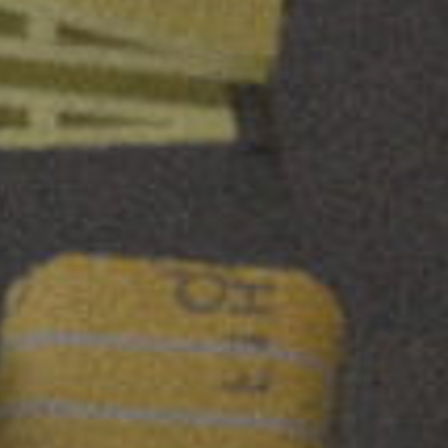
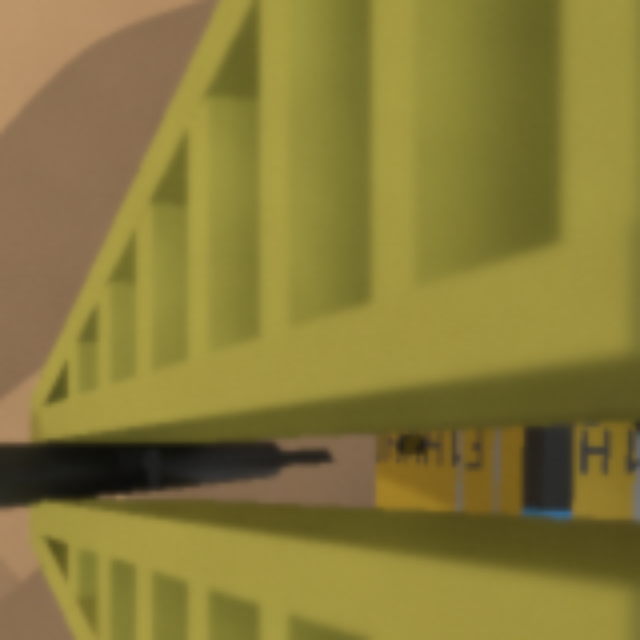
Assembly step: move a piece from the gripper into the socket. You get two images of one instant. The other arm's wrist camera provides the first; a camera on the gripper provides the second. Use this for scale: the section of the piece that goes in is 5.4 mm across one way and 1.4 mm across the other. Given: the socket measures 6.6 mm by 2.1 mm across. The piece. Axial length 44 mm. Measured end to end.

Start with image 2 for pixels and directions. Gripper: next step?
Tilt the piece's back end 3° toward the top of the picture and 10° further from the camera, pivoting on its leading end. Roll it 2° clockwise, as seen from its back end. Shift the piece 0.0012 m toward the top of the picture and 0.0005 m nearer to the camera. Then guide it straight in.
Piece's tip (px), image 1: [265, 209]
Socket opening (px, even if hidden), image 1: [253, 303]
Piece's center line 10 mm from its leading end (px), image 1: [255, 127]
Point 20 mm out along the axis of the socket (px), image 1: [267, 122]
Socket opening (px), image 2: [411, 444]
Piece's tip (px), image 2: [317, 456]
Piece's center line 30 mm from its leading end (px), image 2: [65, 472]
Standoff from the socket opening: 0.0106 m
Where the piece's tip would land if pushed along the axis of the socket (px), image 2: [408, 455]
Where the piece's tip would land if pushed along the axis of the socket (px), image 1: [258, 310]
